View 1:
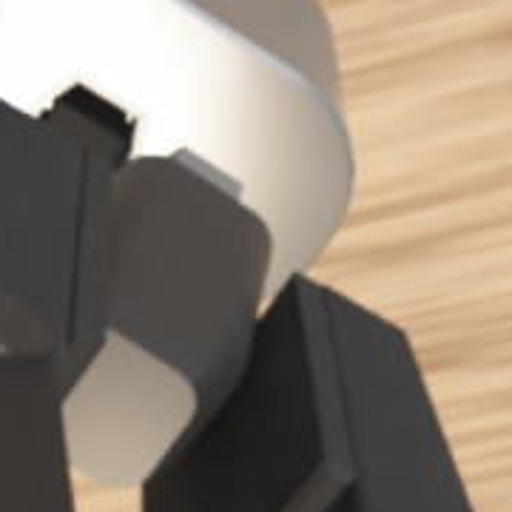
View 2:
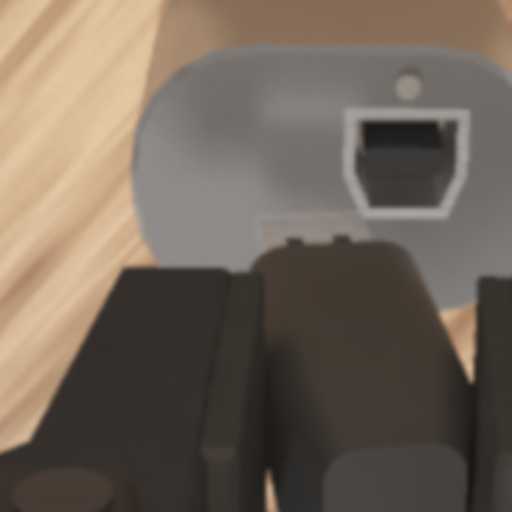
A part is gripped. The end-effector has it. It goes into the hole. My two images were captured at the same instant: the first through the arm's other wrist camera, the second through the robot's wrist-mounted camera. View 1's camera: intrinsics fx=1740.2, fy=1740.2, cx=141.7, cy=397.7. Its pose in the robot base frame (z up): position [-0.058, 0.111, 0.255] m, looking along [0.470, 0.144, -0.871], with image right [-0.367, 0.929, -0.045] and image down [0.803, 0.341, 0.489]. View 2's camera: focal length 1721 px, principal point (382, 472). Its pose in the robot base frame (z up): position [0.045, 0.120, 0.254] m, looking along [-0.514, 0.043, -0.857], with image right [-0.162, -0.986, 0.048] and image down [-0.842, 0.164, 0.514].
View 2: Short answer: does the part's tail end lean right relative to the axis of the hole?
Yes
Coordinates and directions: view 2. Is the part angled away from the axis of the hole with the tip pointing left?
Yes
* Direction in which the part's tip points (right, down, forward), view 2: [-0.17, -0.51, 0.84]
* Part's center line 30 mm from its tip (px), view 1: (127, 356)
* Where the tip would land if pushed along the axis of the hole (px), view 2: (306, 205)
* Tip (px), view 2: (308, 255)
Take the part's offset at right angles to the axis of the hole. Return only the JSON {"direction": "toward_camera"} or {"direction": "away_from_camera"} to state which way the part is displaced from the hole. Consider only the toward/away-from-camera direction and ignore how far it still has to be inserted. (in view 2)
{"direction": "away_from_camera"}
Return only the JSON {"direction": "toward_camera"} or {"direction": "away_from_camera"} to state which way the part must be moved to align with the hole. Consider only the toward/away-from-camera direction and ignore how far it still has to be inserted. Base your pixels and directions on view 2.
{"direction": "toward_camera"}
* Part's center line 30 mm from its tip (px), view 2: (373, 447)
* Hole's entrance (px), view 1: (84, 136)
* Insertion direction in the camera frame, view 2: [-0.05, -0.51, 0.86]
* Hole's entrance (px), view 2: (405, 164)
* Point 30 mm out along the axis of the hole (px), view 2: (432, 326)
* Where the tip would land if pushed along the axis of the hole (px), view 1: (190, 152)
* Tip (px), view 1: (188, 200)
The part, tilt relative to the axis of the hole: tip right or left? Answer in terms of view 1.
Right
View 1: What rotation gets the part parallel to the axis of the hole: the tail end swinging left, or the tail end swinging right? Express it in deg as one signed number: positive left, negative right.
-6.5
